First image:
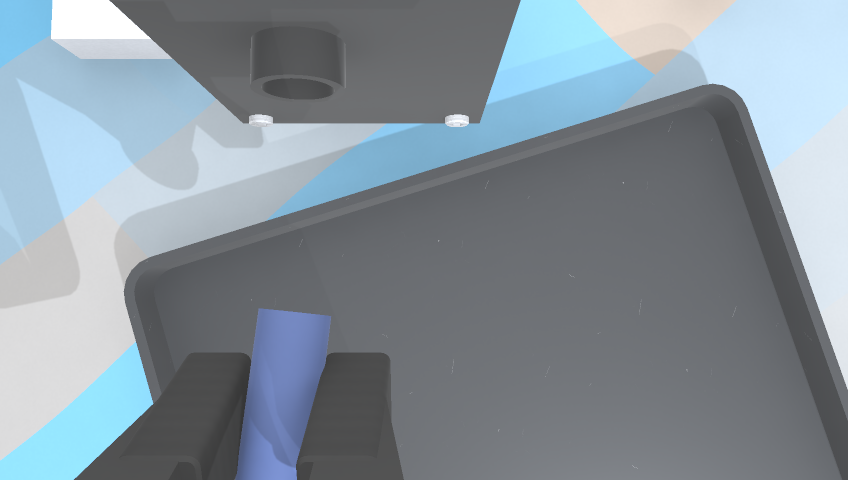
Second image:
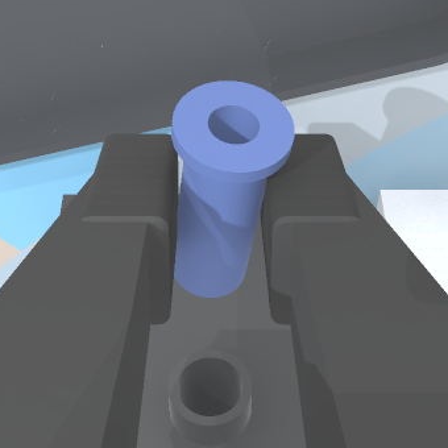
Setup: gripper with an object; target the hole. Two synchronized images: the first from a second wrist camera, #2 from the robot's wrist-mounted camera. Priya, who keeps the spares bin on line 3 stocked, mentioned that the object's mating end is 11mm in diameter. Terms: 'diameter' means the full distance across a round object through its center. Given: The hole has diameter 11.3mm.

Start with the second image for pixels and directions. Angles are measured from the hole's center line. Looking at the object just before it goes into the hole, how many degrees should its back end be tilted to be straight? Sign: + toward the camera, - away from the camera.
-4°
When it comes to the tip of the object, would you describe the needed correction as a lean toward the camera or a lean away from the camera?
Toward
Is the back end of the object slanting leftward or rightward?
It slants rightward.
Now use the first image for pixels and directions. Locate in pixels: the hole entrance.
(298, 89)
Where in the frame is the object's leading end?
(295, 312)
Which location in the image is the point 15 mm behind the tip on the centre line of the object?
(282, 411)
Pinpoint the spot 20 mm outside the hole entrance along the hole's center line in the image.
(296, 216)
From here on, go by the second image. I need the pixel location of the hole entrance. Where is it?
(210, 386)
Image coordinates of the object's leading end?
(208, 265)
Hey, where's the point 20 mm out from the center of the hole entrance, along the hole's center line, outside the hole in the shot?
(209, 322)
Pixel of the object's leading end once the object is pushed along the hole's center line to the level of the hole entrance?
(209, 385)
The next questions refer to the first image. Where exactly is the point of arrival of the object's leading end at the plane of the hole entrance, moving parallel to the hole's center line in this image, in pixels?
(298, 89)
